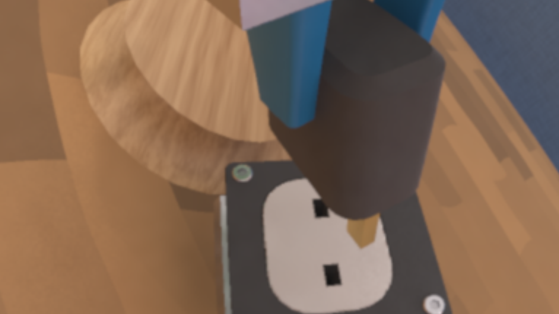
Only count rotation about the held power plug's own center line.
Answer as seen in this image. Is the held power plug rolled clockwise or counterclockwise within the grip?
clockwise

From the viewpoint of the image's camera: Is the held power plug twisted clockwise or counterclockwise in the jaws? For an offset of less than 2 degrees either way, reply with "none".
clockwise

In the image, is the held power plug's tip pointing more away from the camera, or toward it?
away

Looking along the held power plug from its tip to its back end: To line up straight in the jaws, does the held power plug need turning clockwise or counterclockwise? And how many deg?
clockwise, 8 degrees

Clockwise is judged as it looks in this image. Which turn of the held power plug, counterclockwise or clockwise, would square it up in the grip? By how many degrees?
counterclockwise, 8 degrees
